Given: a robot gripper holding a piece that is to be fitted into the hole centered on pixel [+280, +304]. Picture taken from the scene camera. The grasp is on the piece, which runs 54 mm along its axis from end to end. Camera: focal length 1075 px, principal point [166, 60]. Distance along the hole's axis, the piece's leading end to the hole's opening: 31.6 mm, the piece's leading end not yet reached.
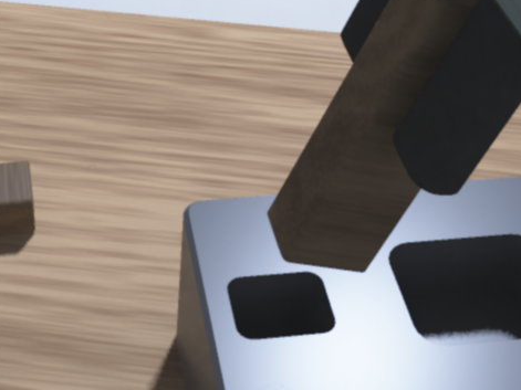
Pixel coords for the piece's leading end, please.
[315, 243]

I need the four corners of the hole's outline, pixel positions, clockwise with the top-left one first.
[224, 278], [319, 270], [339, 332], [238, 341]

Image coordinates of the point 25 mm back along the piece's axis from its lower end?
[382, 135]

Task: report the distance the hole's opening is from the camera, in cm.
21.9 cm

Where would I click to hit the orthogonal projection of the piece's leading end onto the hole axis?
[297, 190]

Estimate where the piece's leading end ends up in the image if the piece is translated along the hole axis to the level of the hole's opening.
[295, 358]

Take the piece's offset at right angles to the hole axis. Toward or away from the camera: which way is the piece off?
Toward the camera

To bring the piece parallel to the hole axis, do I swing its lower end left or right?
right

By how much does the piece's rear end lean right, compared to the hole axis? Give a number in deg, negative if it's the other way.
17.8

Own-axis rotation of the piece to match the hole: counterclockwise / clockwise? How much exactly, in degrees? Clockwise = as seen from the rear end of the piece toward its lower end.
2.0° clockwise

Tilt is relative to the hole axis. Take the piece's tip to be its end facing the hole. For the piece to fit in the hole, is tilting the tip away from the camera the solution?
Yes

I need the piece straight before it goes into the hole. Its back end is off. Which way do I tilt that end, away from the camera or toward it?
Toward the camera.

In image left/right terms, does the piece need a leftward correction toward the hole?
Yes

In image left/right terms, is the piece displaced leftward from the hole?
No

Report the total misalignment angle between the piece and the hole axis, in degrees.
19.3
